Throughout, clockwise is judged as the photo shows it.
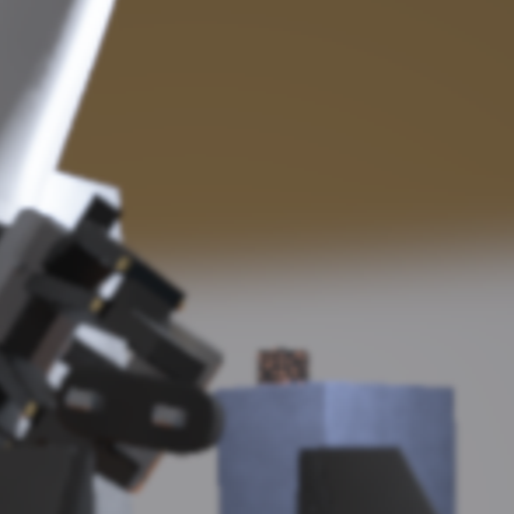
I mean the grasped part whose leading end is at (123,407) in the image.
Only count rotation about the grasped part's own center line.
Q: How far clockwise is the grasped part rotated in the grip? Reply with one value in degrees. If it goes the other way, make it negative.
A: -22
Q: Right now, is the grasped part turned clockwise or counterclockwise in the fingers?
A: Counterclockwise
